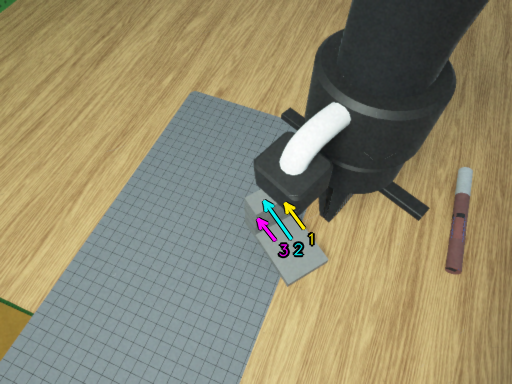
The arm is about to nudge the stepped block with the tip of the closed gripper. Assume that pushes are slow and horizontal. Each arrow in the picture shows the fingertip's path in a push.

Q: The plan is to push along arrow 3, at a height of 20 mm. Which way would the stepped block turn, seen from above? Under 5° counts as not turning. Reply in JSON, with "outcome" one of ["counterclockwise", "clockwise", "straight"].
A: {"outcome": "clockwise"}
